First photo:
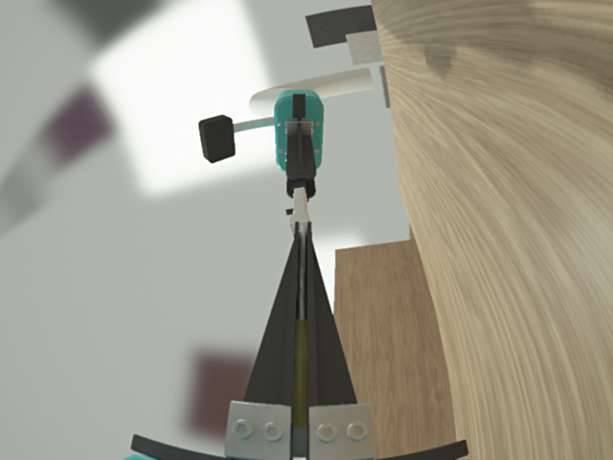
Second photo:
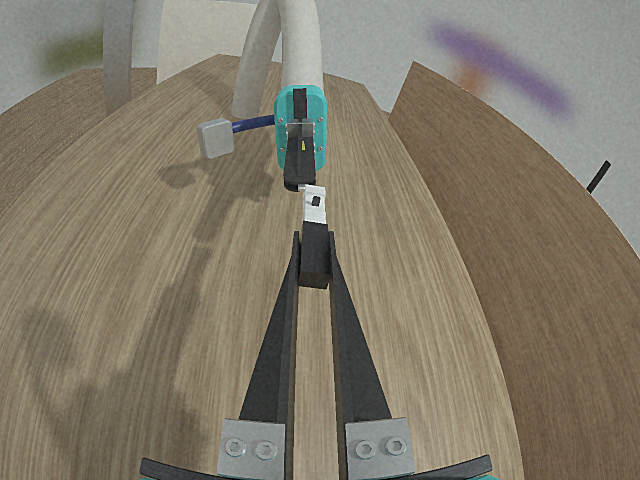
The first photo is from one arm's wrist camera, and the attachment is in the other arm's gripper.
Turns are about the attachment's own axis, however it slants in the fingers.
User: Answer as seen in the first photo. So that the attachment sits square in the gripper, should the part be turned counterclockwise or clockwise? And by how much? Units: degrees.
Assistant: Clockwise, 11°
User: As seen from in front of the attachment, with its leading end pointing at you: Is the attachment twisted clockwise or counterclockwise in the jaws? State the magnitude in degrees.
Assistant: Counterclockwise, 11°
